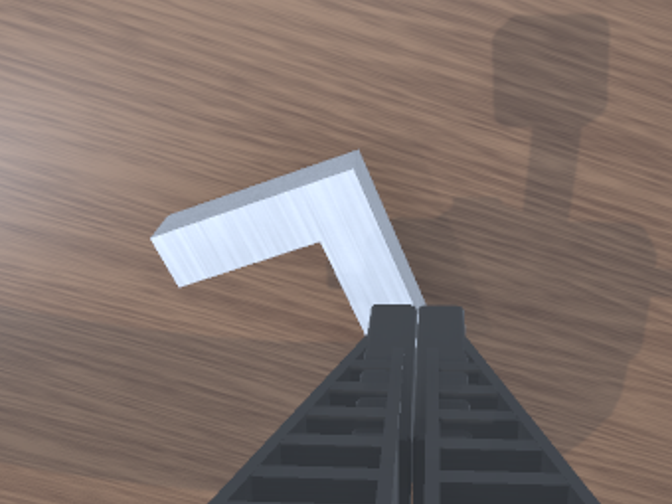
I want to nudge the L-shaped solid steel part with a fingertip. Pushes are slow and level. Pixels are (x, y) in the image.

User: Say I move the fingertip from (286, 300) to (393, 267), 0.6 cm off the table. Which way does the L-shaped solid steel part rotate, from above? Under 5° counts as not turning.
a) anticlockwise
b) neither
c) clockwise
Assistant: a
